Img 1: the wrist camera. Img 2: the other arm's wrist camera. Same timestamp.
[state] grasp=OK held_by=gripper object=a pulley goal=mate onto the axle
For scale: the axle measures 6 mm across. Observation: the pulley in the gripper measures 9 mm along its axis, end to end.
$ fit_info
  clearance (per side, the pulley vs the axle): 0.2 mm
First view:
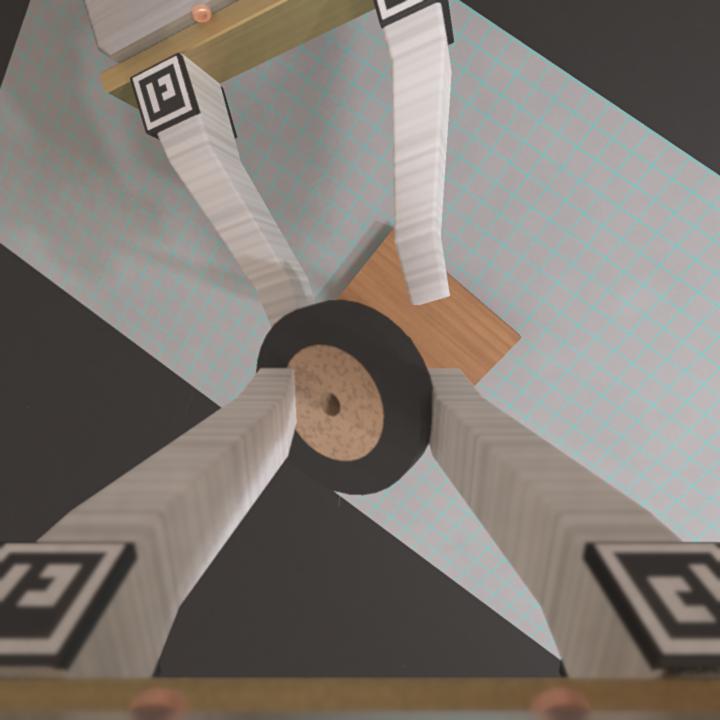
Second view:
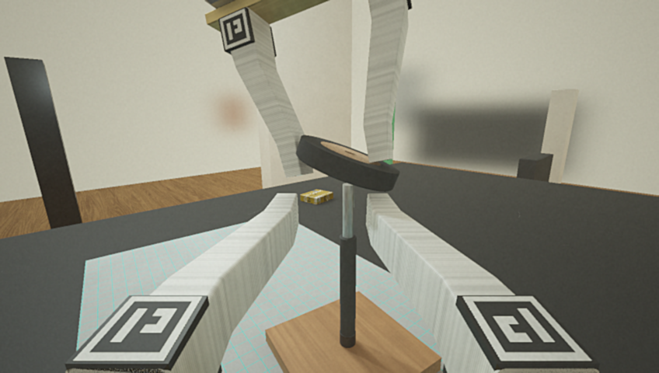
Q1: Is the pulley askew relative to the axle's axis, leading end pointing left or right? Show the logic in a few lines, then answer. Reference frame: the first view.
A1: Leading end at [349, 392]
10 mm back along its center line: [328, 405]
If it were straight, that would be at [340, 403]
The difference has a component of 13.0 px left
At about 3.86 px/mm, that's 13.0 / 3.86 = 3.4 mm
Its rear end leans asin(3.4 / 10) = 20° that way, so its leading end points right
Answer: right
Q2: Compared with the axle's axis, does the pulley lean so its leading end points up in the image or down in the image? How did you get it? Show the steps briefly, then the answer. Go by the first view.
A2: Leading end at [349, 392]
10 mm back along its center line: [328, 405]
If it were straight, that would be at [340, 403]
The difference has a component of 3.3 px down in the image
At about 3.81 px/mm, that's 3.3 / 3.81 = 0.9 mm
Its rear end leans asin(0.9 / 10) = 5° that way, so its leading end points up in the image
Answer: up
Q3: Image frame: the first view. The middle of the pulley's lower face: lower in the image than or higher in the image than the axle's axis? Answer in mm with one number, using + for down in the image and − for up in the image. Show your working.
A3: Leading end at [349, 392], axle at [357, 409]
Gap along the axis ≈ 8.8 mm
Pushed straight on, it lands at [357, 383]
Its miss has a component of 26.1 px up in the image
Scale that way ≈ 3.33 px/mm
Offset = 26.1 / 3.33 = 7.8 mm
Answer: -7.8
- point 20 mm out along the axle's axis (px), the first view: [339, 435]
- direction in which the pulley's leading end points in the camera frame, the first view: [0.53, -0.27, 0.80]
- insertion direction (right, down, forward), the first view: [0.22, -0.22, 0.95]
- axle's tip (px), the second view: [348, 184]
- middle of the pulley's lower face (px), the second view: [344, 170]
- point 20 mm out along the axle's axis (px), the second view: [348, 146]
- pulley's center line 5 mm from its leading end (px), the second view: [347, 161]
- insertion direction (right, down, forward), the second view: [0.01, 0.97, 0.25]
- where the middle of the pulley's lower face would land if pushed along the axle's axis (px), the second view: [344, 187]
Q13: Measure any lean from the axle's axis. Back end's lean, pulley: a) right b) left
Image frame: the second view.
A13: a
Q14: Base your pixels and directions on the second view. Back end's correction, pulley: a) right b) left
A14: b
